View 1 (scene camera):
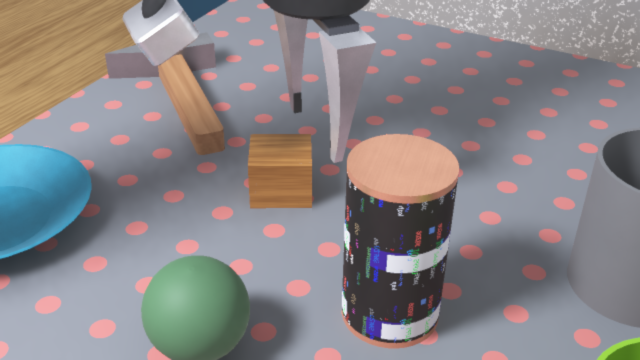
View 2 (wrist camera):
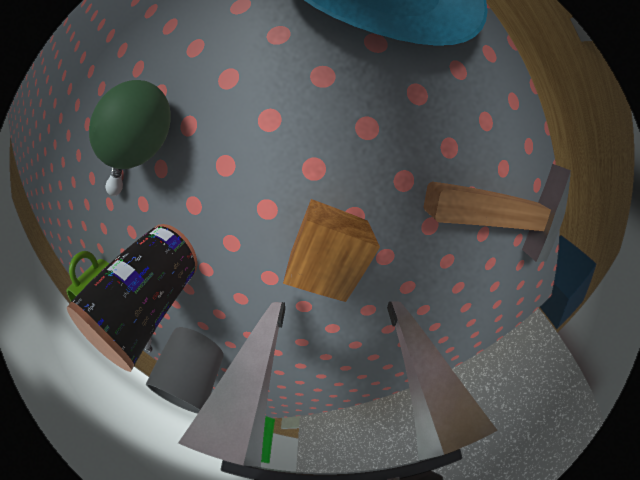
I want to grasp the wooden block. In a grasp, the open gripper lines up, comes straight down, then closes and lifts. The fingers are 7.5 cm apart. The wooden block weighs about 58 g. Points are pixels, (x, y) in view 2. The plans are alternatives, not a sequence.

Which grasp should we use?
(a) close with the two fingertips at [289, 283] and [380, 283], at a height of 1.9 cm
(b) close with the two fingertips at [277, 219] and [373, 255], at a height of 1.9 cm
(b)
